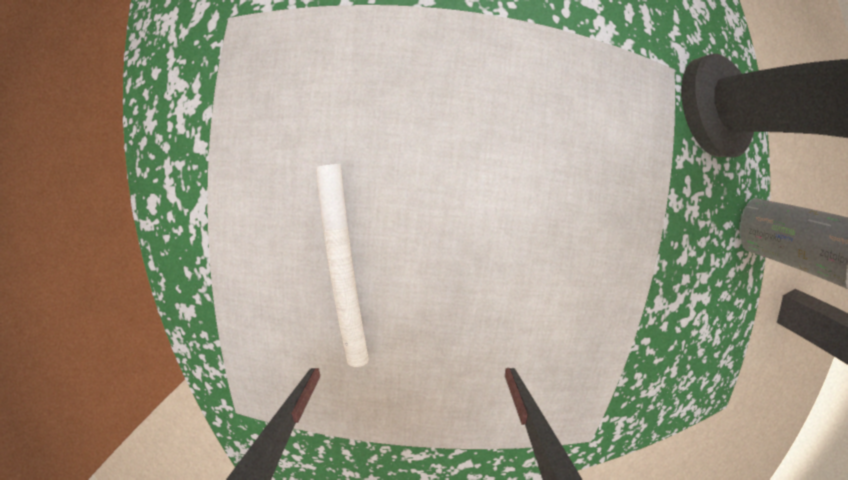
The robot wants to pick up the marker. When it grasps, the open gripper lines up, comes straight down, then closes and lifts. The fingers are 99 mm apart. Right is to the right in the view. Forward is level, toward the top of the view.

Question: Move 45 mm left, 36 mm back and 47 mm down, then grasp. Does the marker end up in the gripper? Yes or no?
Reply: No

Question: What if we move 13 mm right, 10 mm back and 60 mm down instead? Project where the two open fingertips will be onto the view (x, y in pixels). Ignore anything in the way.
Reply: [363, 338] and [503, 335]

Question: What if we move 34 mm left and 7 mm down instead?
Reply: [270, 359] and [440, 366]

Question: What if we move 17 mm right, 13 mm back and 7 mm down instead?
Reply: [355, 385] and [528, 380]

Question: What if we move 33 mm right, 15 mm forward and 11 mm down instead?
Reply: [380, 342] and [559, 335]

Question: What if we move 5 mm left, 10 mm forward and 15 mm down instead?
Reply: [317, 343] and [492, 343]

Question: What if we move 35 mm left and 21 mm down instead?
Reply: [277, 347] and [438, 353]

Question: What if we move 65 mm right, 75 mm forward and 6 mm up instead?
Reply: [443, 238] and [640, 234]
